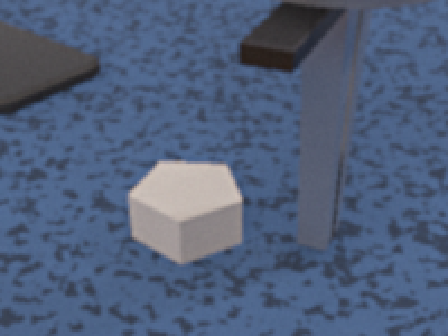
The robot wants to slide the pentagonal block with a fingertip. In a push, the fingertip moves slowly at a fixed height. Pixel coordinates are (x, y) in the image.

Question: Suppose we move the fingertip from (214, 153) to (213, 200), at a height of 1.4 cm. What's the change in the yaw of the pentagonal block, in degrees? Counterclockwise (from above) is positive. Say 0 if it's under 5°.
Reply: -36
